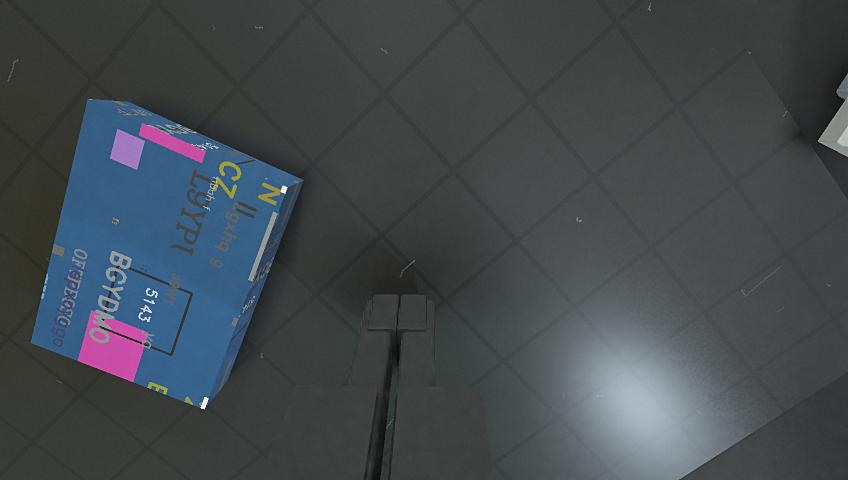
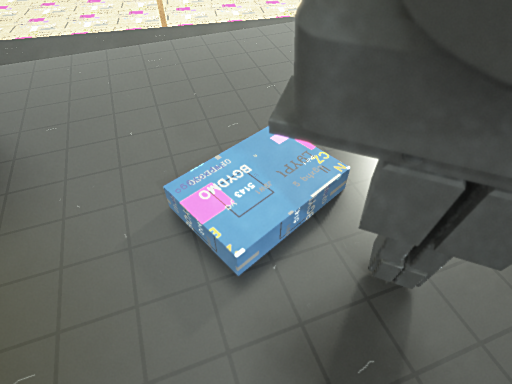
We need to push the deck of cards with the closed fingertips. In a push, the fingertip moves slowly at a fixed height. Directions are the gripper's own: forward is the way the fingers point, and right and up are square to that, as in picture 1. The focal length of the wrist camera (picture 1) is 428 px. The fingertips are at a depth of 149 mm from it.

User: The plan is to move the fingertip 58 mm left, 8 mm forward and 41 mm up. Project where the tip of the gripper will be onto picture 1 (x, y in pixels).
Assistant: [219, 196]

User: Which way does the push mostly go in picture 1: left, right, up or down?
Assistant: left

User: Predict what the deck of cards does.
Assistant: It slides, and turns counterclockwise by about 35° (seen from above).

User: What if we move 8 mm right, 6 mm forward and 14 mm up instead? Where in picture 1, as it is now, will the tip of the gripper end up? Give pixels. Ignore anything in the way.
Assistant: [423, 274]

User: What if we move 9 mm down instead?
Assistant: [401, 337]

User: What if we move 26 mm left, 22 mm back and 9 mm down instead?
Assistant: [313, 384]
